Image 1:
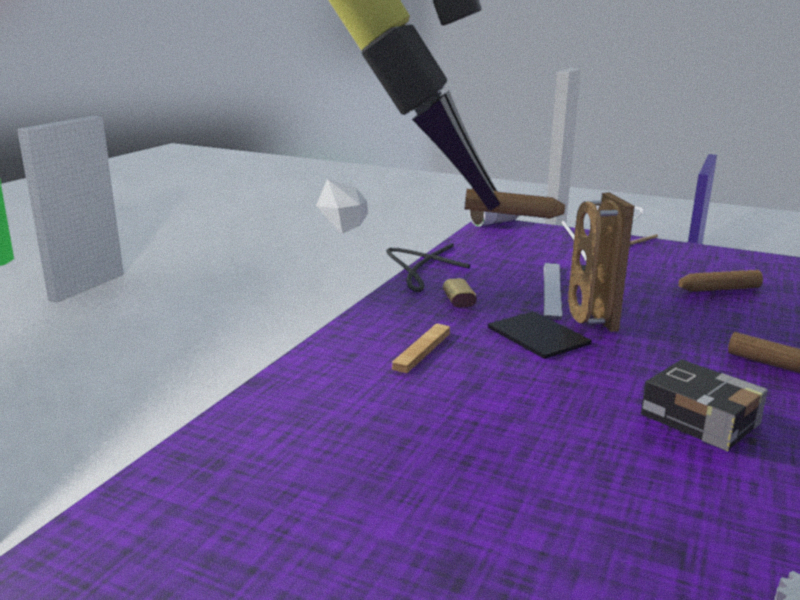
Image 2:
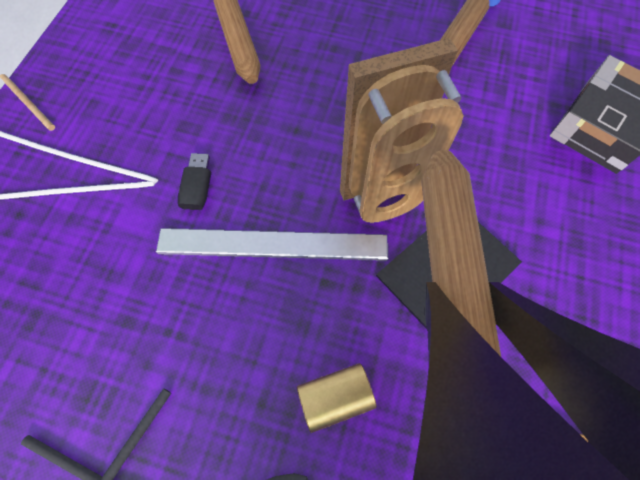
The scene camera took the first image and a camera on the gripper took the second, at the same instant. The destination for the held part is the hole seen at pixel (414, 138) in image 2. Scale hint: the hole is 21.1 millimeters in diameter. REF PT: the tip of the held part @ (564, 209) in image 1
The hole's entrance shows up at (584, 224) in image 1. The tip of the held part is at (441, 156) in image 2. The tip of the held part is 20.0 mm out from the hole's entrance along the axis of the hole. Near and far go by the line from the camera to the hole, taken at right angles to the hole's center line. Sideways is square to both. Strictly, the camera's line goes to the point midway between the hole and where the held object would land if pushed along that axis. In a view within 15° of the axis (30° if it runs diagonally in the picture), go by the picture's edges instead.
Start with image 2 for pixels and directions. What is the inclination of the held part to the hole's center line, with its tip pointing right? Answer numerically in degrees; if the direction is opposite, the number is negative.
+15

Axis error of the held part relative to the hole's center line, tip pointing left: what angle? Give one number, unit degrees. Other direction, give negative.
-15

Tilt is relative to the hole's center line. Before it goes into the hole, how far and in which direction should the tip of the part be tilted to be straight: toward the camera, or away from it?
12° toward the camera

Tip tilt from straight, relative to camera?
12° away from the camera.

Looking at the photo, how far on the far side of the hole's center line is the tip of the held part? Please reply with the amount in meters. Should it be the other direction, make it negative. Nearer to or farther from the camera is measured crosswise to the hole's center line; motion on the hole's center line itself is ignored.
-0.0129

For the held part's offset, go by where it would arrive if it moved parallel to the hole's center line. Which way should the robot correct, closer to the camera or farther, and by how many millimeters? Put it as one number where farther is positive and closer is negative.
+12.9 mm

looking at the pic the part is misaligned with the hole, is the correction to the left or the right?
to the left

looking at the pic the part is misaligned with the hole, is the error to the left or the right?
to the right
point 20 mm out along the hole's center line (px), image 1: (562, 225)
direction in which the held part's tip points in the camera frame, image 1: [0.99, 0.12, -0.11]
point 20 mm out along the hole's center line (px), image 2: (432, 174)
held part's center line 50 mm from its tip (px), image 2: (458, 269)
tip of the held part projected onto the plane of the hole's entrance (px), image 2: (422, 118)
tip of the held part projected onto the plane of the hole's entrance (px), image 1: (586, 208)

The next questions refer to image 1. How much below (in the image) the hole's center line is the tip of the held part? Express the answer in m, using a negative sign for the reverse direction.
-0.0139

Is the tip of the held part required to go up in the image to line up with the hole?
no

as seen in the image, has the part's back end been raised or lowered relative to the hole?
it's been raised.

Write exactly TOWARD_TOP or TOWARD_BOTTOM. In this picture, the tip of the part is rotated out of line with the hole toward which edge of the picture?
TOWARD_BOTTOM
